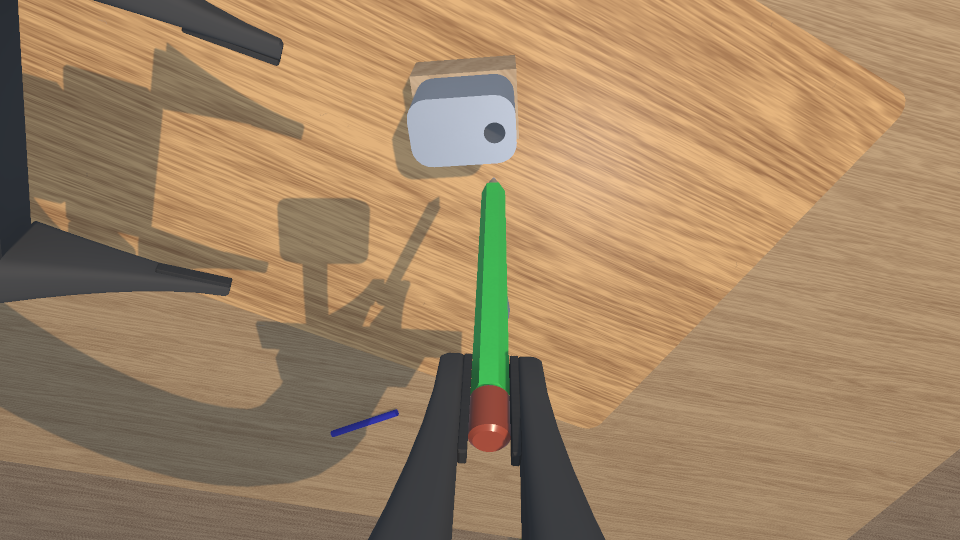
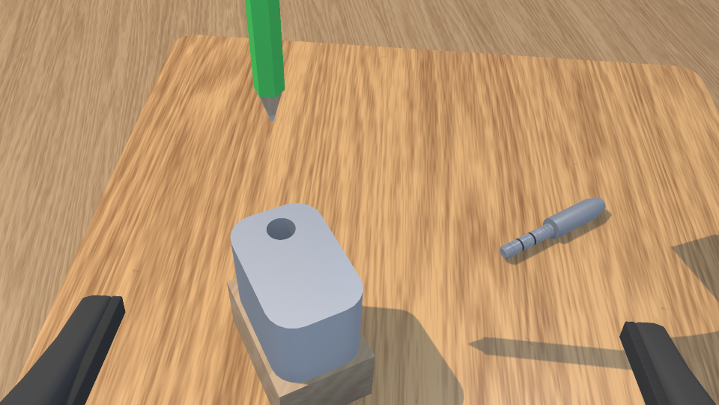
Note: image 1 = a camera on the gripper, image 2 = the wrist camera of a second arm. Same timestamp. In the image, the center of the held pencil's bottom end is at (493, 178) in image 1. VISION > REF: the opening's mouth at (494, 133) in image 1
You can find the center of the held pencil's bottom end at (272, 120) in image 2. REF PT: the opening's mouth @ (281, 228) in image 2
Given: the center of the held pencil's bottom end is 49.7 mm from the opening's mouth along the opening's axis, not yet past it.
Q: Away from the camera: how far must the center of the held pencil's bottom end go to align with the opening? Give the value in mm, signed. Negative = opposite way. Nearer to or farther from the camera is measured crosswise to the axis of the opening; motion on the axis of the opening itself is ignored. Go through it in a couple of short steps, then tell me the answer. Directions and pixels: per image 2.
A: Image 2: leading end at (272, 120), opening at (281, 228)
Image 1: leading end at (493, 178), opening at (494, 133)
Let g be the gap along the axis, d the offset away from image 2's camera, and s the offset to the right in image 2
s ≈ -0.3 mm
In image 2 it looks 33.1 mm out along the axis: 0.67 g + 0.75 d = 33.1
In image 1 it looks 0.0 mm across the axis (right is positive): 0.97 d - 0.24 s = 0.0
Solving: g = 49.5 mm, d = -0.1 mm
Answer: 0.1
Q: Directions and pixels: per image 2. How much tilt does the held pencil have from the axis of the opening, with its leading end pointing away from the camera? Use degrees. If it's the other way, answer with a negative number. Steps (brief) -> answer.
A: If it were straight, the held pencil would be seen about 51° from end-on
It's seen about 51° from end-on
Its back end leans 51 - 51 = 0°
Answer: 0
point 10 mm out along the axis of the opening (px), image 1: (494, 141)
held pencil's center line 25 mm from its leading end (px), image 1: (493, 208)
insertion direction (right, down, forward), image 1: [0.03, -0.58, 0.81]
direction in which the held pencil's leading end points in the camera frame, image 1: [0.03, -0.58, 0.81]
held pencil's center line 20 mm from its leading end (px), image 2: (267, 65)
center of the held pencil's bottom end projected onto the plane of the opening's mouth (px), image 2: (280, 229)
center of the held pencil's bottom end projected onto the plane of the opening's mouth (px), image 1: (494, 132)
